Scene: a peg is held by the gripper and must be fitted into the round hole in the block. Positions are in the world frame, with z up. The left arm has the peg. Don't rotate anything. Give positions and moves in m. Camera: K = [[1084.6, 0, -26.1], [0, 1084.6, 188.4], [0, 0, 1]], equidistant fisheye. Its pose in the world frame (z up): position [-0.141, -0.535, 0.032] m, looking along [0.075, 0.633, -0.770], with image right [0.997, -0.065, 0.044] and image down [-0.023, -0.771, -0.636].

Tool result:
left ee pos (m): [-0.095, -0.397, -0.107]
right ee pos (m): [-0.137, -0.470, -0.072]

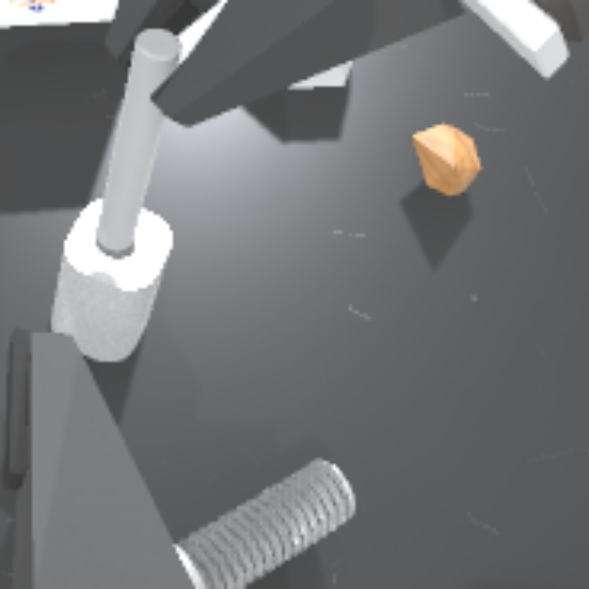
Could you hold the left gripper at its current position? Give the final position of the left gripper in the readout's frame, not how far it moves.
[-0.095, -0.397, -0.107]
